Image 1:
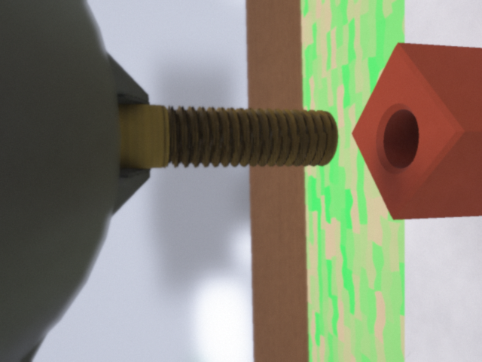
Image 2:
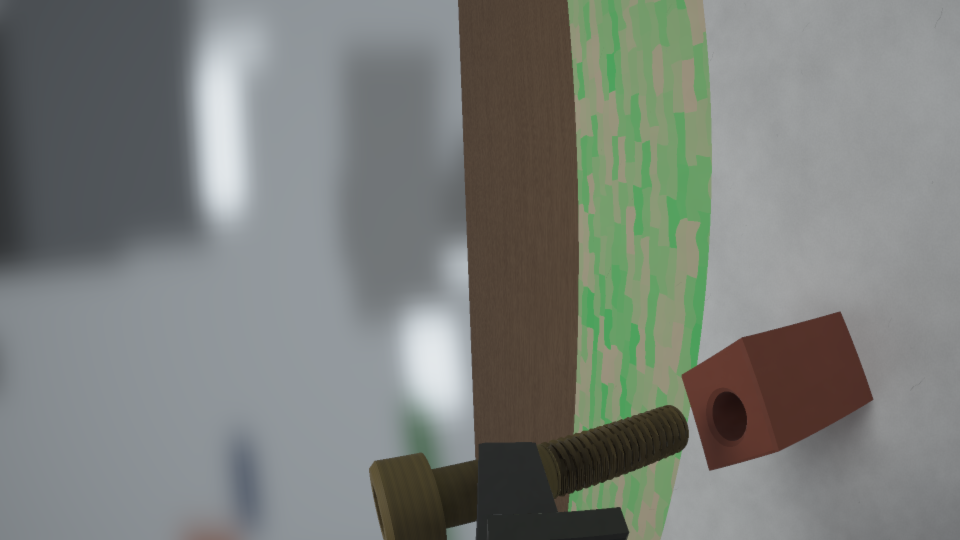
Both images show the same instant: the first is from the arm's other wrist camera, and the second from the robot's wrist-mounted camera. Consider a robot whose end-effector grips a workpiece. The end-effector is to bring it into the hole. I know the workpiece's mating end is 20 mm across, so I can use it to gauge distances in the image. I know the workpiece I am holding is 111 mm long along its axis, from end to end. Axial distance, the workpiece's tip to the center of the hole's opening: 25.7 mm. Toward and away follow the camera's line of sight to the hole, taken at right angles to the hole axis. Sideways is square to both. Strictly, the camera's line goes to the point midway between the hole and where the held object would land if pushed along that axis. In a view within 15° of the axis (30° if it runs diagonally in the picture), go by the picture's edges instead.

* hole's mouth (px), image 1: (395, 139)
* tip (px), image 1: (324, 138)
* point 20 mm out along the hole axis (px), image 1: (344, 138)
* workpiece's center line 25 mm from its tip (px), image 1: (257, 137)
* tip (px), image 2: (672, 428)
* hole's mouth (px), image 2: (725, 417)
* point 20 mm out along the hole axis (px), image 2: (689, 429)
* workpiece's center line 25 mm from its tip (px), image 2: (621, 447)
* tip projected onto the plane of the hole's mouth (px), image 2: (720, 413)
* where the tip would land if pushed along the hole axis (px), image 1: (389, 138)
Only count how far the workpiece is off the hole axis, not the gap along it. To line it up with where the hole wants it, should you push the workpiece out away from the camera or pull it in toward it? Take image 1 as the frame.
Pull in
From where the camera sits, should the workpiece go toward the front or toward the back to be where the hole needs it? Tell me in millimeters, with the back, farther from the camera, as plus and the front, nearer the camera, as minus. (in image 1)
-3.6 mm
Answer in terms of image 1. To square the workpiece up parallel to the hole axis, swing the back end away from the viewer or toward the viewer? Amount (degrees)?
5° away
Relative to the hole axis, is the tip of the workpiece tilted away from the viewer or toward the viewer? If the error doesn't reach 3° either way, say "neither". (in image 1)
away
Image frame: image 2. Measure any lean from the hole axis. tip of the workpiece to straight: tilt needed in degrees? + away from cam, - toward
-4°
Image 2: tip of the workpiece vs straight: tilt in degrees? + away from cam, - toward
+4°
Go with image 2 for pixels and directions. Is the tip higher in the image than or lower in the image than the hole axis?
higher
